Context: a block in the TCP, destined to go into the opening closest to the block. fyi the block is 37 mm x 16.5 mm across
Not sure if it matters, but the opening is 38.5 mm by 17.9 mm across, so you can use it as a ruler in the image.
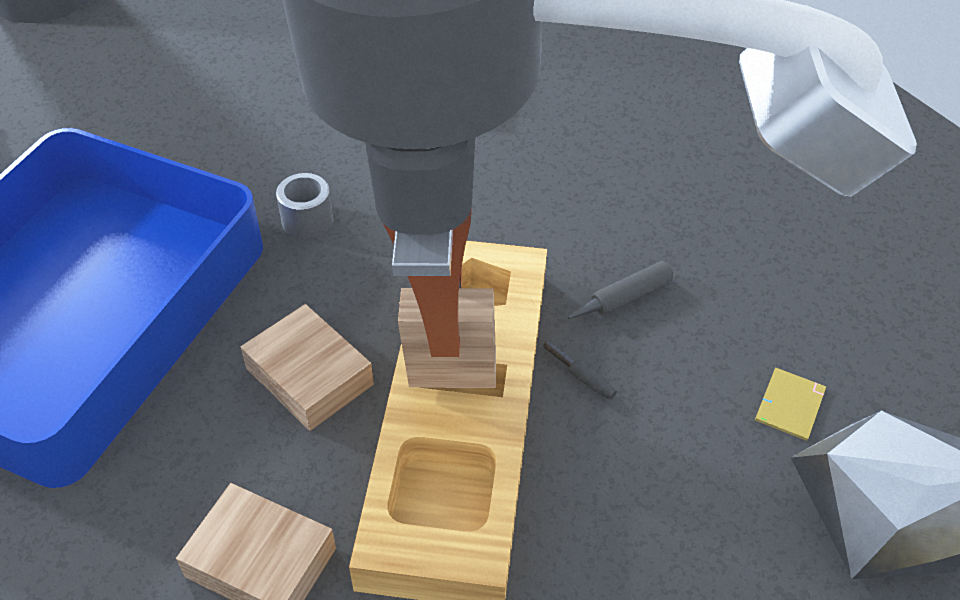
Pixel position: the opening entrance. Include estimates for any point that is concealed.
[461, 375]
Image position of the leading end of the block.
[452, 371]
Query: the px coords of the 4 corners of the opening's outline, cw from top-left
[422, 354], [507, 364], [502, 397], [415, 387]
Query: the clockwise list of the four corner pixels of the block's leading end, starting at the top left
[411, 355], [496, 356], [495, 388], [408, 387]
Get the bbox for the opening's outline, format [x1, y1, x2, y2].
[415, 354, 507, 397]
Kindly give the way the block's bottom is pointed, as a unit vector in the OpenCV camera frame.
[0.04, 0.61, 0.79]
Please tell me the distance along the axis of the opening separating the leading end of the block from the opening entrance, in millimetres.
6.7 mm
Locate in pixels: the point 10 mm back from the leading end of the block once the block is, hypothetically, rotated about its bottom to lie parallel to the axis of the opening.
[452, 357]
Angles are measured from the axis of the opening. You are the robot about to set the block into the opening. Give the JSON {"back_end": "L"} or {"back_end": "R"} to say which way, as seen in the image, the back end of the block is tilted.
{"back_end": "L"}
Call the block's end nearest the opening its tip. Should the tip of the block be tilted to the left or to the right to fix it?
The tip should be tilted to the left.
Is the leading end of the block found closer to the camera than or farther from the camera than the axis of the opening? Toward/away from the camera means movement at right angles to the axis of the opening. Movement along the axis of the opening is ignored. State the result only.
closer
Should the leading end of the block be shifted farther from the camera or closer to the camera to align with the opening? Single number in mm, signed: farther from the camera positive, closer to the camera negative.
+2.7
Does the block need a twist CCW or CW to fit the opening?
It needs a 6° twist CW.
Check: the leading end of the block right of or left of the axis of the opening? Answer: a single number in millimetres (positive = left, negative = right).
+3.9
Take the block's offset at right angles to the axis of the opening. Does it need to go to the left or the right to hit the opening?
right
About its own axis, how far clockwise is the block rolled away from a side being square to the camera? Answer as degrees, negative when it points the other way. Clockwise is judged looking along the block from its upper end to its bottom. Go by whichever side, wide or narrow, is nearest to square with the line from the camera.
+8
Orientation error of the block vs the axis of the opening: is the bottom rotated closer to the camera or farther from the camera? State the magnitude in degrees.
farther, 3°
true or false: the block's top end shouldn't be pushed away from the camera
false
